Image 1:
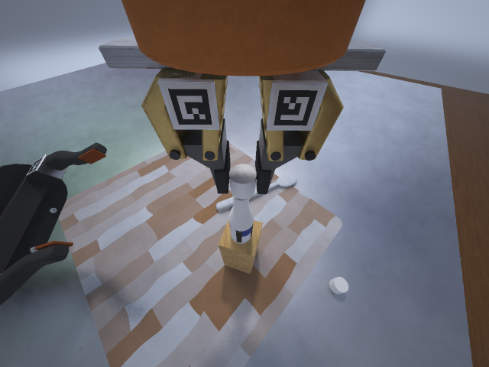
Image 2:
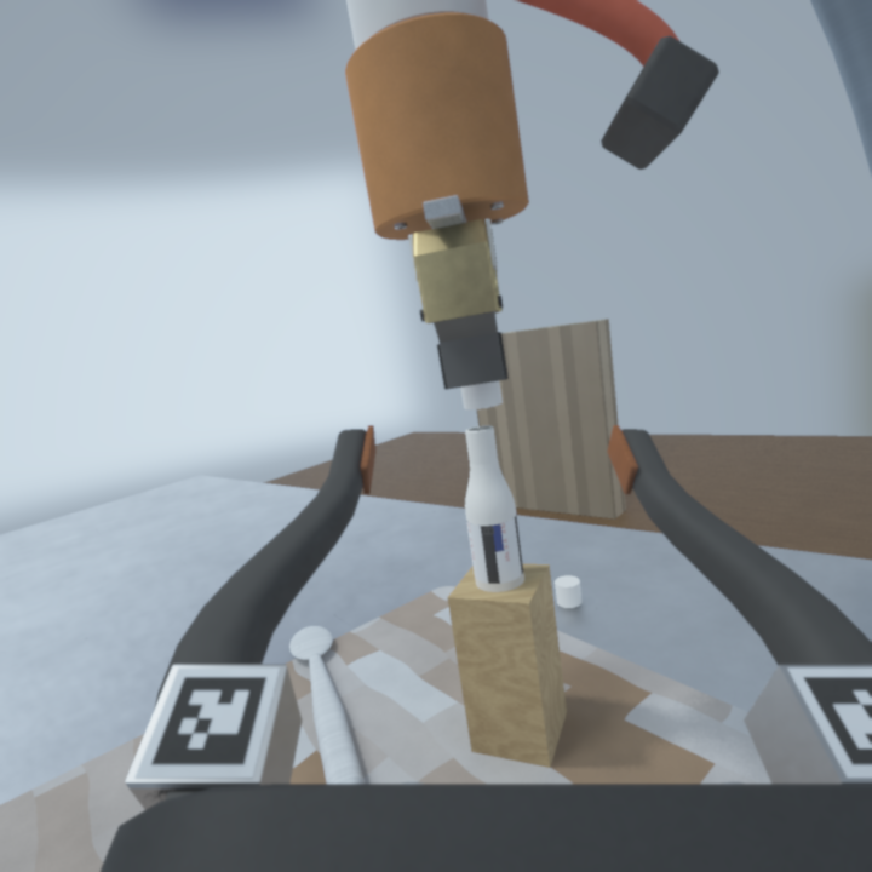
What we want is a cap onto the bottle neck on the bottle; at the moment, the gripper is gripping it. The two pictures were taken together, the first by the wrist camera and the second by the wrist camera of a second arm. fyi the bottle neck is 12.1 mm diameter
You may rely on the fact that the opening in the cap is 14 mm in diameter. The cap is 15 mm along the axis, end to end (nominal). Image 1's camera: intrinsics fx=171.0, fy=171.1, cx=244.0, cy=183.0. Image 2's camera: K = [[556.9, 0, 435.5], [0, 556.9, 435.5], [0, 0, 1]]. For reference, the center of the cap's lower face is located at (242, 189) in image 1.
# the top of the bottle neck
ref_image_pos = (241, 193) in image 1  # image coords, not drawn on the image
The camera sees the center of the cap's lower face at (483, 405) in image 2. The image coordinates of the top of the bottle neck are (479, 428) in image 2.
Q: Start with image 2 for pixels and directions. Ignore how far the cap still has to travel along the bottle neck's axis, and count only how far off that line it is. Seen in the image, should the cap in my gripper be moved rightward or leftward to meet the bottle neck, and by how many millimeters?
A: Leftward, 3.1 mm

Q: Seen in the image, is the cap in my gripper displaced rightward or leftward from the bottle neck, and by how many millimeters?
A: Rightward, 3.1 mm

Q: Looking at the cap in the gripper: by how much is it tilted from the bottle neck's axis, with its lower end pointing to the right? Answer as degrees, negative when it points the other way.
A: 1

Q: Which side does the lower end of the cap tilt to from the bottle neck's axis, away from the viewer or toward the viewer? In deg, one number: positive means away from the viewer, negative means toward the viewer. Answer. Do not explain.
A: 0

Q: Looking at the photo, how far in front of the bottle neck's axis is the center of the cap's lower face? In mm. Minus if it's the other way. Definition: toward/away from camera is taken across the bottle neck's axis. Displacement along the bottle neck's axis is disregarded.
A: -0.9
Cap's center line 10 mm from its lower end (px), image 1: (242, 179)
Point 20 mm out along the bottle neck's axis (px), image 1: (241, 175)
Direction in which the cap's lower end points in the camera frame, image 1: [-0.01, 0.65, 0.76]
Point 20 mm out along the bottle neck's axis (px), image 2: (473, 382)
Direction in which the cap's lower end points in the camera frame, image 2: [0.17, 0.97, 0.18]
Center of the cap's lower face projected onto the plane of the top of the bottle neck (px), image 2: (486, 427)
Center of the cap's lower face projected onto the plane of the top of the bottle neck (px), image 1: (242, 197)
